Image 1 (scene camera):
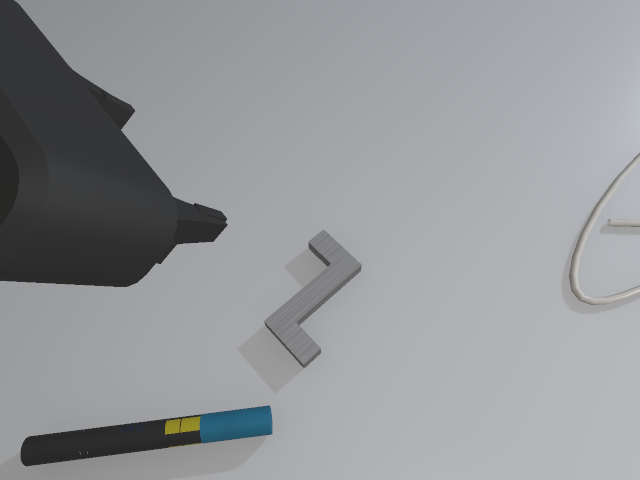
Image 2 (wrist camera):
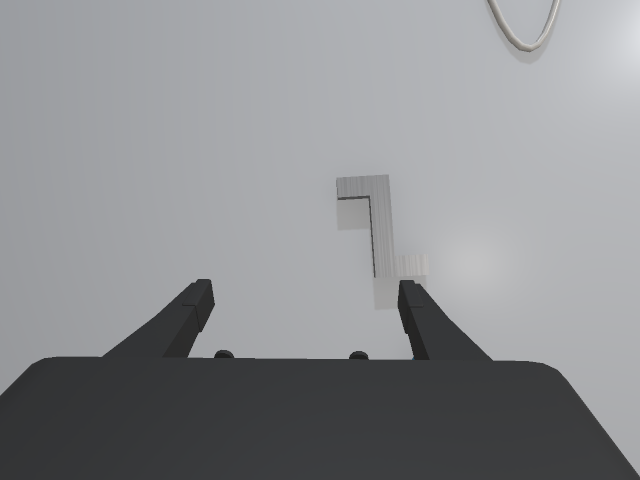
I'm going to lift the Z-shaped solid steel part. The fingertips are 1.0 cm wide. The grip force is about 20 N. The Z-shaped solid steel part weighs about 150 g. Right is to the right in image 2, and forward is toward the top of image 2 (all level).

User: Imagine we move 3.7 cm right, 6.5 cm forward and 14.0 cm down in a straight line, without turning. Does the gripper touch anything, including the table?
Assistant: Yes
